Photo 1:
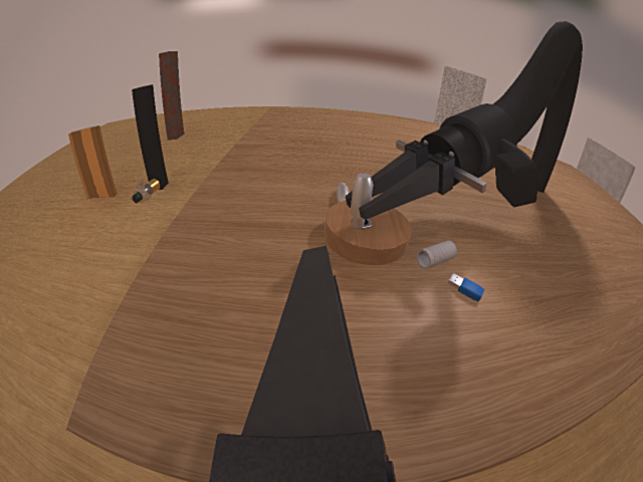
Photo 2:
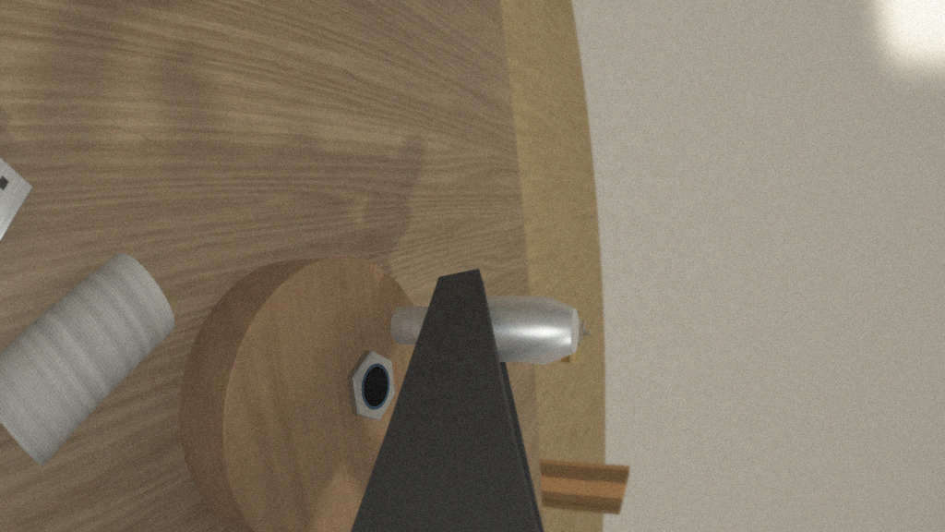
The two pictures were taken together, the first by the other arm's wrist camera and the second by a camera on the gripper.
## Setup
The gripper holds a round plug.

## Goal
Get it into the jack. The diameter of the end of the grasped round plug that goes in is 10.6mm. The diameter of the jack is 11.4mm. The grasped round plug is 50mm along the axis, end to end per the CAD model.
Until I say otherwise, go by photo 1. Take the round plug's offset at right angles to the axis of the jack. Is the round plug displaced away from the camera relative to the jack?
No
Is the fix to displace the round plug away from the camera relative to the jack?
Yes
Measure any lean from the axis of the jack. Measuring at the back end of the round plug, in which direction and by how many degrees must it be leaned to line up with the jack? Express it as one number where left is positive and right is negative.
-2°
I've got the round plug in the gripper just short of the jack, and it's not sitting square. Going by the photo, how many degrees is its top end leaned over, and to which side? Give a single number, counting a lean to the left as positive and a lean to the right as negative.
2°
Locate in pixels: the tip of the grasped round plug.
(357, 226)
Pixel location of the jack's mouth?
(362, 221)
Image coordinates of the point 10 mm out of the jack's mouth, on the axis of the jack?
(363, 212)
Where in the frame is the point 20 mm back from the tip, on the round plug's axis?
(360, 207)
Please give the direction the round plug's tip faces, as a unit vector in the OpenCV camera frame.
[-0.04, 0.80, 0.60]
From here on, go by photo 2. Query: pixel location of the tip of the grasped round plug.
(396, 324)
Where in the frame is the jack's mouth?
(376, 386)
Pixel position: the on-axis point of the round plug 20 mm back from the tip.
(461, 327)
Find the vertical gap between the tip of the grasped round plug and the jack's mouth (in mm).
5.0
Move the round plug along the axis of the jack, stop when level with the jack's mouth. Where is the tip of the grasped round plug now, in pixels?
(381, 324)
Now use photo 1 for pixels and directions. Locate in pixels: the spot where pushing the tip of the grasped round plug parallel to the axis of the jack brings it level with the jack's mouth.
(356, 231)
